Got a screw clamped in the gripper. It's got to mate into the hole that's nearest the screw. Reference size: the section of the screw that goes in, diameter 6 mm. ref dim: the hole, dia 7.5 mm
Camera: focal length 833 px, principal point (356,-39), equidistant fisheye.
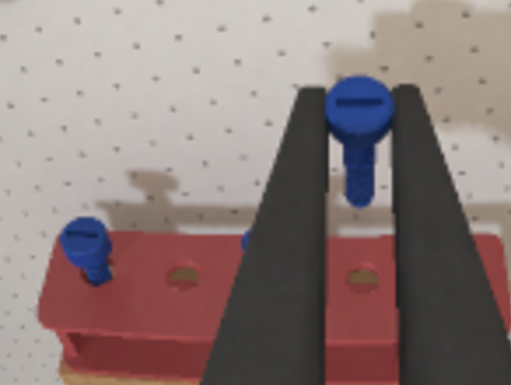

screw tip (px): (359,195)
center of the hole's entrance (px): (363,278)
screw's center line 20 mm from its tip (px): (359,150)
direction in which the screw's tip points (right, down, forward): [0.01, 0.65, 0.76]
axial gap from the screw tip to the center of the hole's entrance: 0.033 m
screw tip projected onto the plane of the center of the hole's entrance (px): (360,282)
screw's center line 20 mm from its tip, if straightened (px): (359,129)

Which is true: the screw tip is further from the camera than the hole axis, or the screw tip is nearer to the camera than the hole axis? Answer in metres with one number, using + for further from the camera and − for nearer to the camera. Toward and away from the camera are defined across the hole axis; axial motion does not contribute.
-0.001

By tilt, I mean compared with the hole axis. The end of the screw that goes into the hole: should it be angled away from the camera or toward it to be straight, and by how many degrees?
Toward the camera, 14°

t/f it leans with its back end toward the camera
true

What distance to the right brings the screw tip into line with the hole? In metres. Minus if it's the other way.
0.001

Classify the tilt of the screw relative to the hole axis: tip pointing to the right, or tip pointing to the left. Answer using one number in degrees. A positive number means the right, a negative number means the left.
0
